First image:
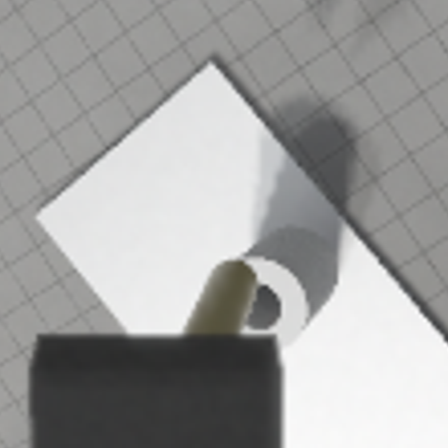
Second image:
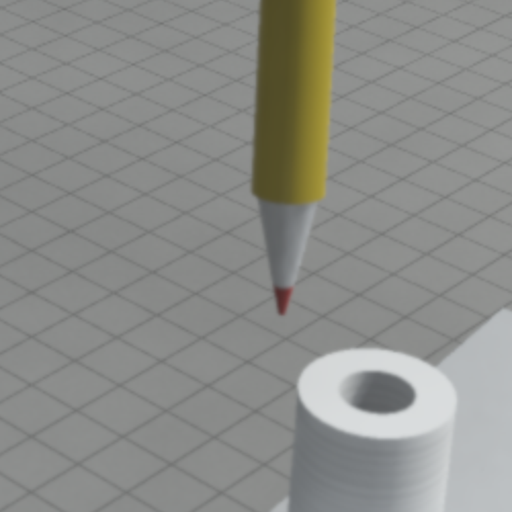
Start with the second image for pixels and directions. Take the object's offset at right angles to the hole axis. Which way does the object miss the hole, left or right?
left
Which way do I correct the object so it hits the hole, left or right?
right
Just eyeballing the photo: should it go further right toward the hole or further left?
It should go further right.
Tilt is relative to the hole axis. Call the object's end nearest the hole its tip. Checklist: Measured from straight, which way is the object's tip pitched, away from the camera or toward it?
The tip is pitched 10° toward the camera.
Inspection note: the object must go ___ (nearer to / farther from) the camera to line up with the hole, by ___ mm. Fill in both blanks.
Farther from, 3 mm
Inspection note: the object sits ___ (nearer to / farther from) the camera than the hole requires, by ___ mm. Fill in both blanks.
Nearer to, 3 mm
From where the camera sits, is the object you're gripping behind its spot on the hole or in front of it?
In front
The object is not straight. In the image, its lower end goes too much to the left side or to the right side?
right
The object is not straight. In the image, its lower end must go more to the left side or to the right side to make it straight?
left
